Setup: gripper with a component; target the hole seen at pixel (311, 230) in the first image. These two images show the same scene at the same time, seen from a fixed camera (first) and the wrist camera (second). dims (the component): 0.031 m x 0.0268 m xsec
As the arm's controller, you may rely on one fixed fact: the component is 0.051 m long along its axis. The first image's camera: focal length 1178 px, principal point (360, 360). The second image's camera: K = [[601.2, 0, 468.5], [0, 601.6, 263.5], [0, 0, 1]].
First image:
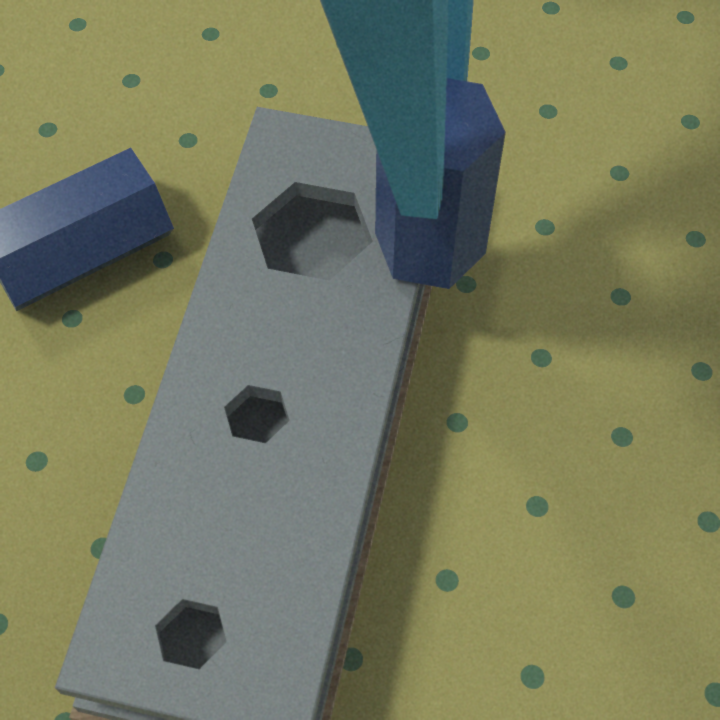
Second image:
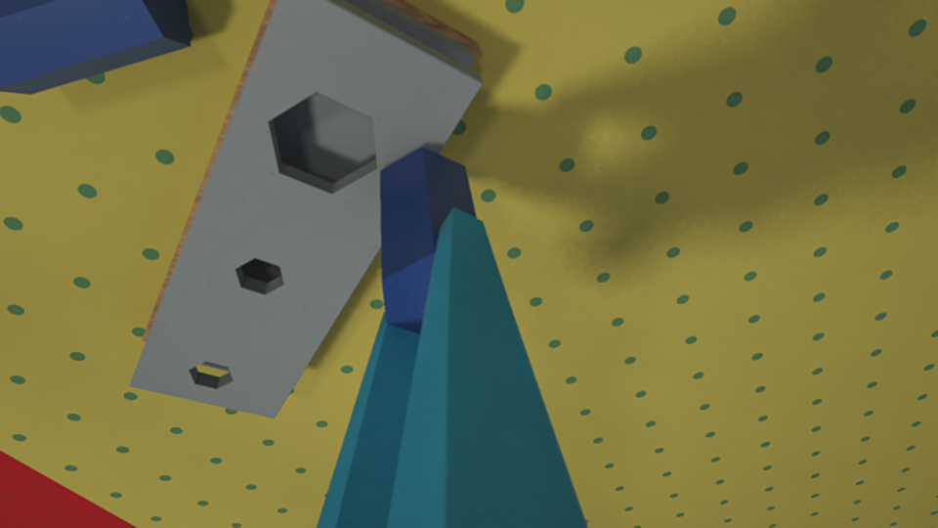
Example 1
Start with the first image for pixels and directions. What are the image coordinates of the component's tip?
(430, 243)
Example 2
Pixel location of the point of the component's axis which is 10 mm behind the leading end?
(432, 222)
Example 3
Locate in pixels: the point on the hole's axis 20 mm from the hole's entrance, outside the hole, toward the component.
(308, 186)
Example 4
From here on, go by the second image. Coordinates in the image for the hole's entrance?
(324, 146)
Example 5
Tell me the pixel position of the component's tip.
(423, 189)
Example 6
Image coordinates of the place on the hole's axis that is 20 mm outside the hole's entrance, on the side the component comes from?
(320, 181)
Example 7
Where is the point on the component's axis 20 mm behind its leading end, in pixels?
(428, 226)
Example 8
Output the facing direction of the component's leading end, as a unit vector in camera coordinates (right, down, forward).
[-0.12, -0.65, 0.75]
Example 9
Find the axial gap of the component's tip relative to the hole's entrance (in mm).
2.5
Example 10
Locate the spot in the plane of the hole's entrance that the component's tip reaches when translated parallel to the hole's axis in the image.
(423, 184)
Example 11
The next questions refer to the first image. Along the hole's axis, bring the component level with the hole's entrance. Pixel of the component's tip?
(429, 248)
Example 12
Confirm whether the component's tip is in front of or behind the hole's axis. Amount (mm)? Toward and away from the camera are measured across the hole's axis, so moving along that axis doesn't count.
5.9 mm in front
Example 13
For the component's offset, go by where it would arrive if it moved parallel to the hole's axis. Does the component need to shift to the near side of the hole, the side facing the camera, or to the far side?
far
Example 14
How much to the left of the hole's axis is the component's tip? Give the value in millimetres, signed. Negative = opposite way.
-32.8
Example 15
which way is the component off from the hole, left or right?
right
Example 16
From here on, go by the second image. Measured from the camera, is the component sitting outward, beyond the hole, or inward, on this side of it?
Outward
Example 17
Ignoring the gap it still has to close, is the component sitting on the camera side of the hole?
No
